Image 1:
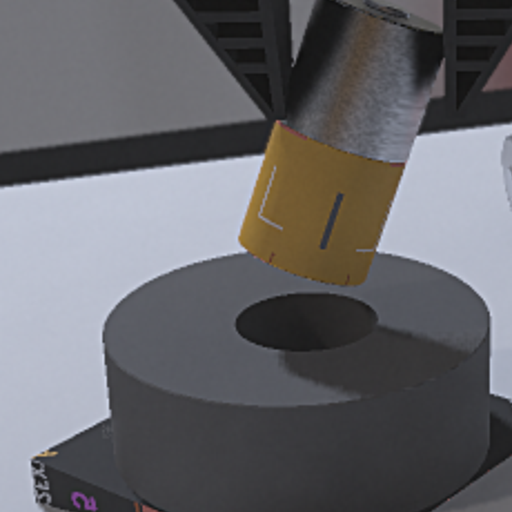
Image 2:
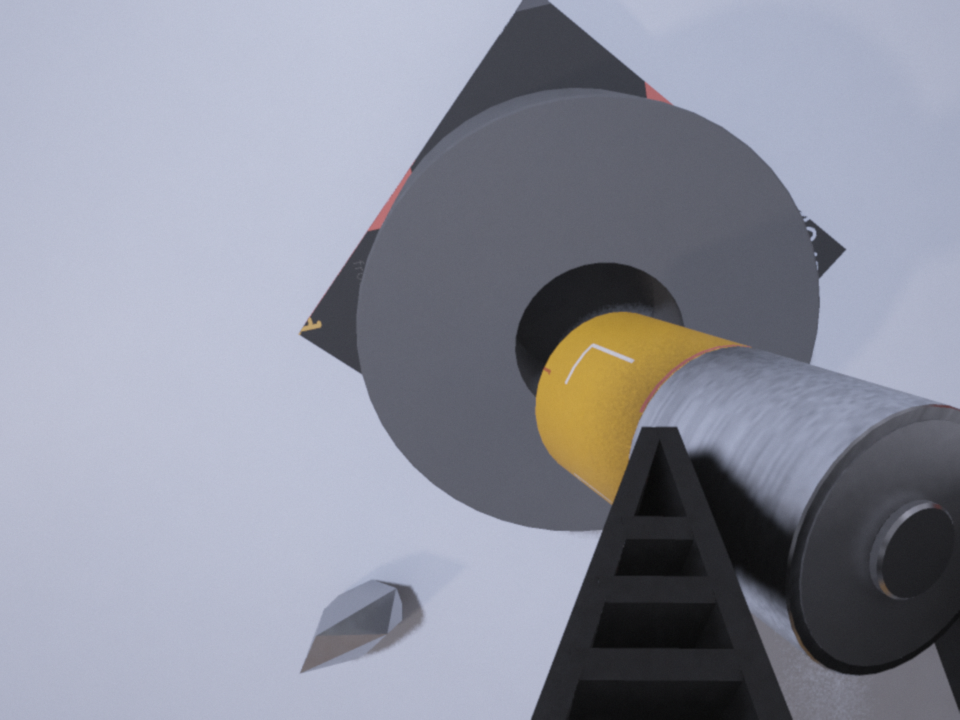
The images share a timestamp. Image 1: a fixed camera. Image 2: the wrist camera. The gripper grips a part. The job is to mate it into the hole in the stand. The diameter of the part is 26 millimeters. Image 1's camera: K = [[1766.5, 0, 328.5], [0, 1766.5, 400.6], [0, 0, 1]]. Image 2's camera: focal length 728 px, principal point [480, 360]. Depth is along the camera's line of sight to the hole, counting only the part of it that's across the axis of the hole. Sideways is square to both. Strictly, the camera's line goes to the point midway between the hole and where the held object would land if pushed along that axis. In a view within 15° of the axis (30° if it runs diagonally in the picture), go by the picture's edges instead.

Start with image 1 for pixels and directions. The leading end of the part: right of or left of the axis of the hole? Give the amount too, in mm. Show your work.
Leading end at [301, 260], hole at [306, 320]
Gap along the axis ≈ 14.1 mm
Pushed straight in, it lands at [304, 326]
Its miss has a component of 2.5 px left
Scale that way ≈ 5.06 px/mm
Offset = 2.5 / 5.06 = 0.5 mm
Answer: 0.5 mm left
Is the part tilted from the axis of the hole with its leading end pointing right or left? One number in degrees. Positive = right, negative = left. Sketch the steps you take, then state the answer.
Leading end at [301, 260]
50 mm back along its center line: [385, 10]
If it were straight, that would be at [290, 3]
The difference has a component of 95.5 px right
At about 5.48 px/mm, that's 95.5 / 5.48 = 17.4 mm
Its back end leans asin(17.4 / 50) = 20° that way, so its leading end points left
Answer: -20
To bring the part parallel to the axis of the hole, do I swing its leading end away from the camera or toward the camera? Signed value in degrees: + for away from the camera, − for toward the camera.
+7
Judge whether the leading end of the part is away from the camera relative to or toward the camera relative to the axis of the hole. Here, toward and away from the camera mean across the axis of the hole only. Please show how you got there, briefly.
Image 1: leading end at [301, 260], hole at [306, 320]
Image 2: leading end at [612, 396], hole at [599, 345]
Let g be the gap along the axis, d the offset away from image 1's camera, and s the offset to the right in image 1
s ≈ -0.5 mm
In image 1 it looks 11.8 mm out along the axis: 0.91 g + 0.41 d = 11.8
In image 2 it looks 7.8 mm out along the axis: 0.4 g - 0.85 d + 0.34 s = 7.8
Solving: g = 14.2 mm, d = -2.7 mm
Answer: toward
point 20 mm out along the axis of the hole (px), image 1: [302, 226]
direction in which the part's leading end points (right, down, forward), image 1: [-0.32, 0.90, 0.31]
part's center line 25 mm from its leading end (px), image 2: [721, 452]
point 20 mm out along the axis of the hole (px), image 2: [623, 396]
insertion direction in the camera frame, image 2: [-0.01, -0.38, 0.92]
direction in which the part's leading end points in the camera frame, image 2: [-0.35, -0.22, 0.91]
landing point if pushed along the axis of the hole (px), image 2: [597, 360]
